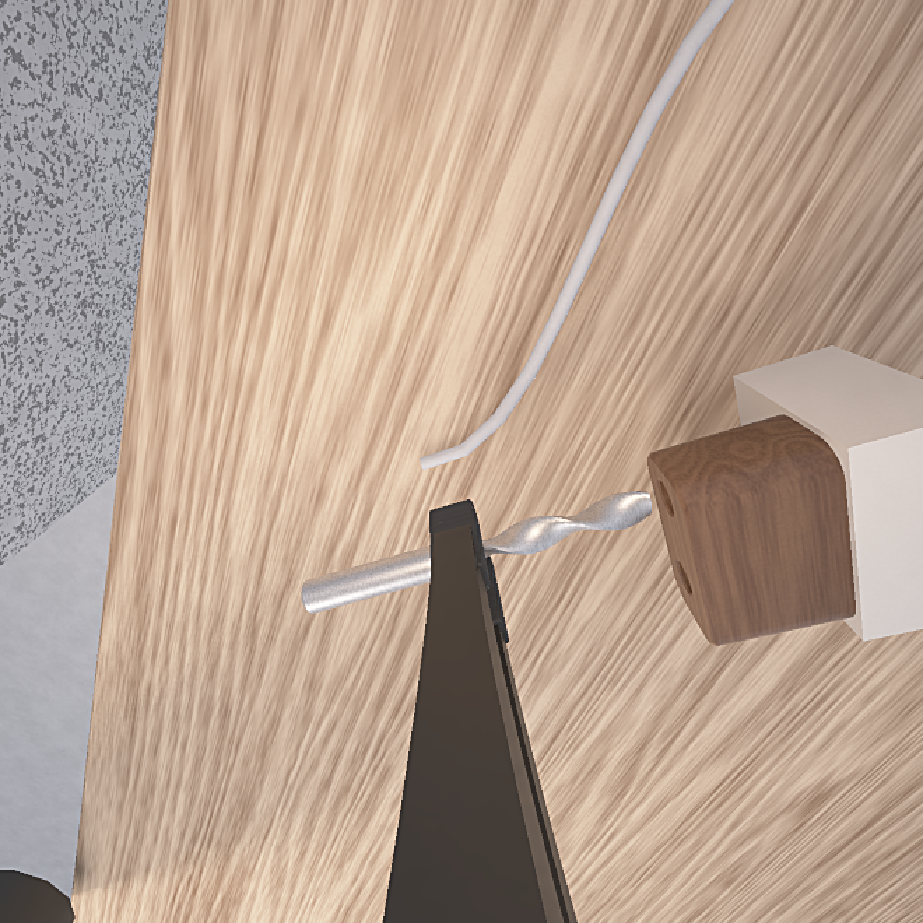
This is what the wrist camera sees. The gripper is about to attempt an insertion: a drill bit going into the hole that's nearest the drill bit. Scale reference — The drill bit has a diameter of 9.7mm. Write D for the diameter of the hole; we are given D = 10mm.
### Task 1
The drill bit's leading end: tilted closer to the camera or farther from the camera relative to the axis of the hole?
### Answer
Farther

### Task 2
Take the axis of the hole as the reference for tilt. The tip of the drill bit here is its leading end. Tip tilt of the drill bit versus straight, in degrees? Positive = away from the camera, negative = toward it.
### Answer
+5°

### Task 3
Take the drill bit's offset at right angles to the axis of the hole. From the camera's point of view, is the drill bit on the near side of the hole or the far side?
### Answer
The near side.

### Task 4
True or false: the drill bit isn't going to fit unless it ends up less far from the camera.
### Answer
False
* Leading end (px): [648, 503]
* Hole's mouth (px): [665, 497]
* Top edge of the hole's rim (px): [658, 480]
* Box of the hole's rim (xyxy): [658, 480, 673, 515]
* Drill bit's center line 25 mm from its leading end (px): [557, 528]
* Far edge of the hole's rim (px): [662, 498]
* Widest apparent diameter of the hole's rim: 37 px
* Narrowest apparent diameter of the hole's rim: 7 px
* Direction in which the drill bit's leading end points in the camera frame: [0.95, -0.29, -0.11]
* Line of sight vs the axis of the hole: 79°
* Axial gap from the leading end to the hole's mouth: 5.7 mm
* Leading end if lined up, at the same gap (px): [644, 503]
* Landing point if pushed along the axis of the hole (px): [670, 497]
